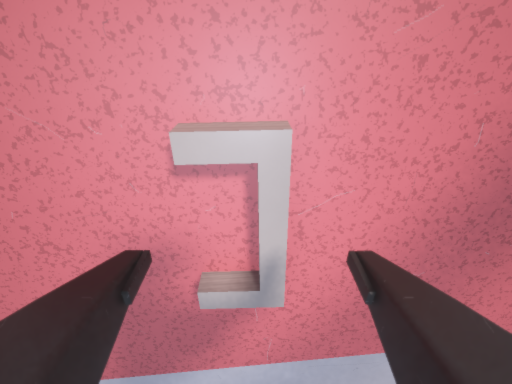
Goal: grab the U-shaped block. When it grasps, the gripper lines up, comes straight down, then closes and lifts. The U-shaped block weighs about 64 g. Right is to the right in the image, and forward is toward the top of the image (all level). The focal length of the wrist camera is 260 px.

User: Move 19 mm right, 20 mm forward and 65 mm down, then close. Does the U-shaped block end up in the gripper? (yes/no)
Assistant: no
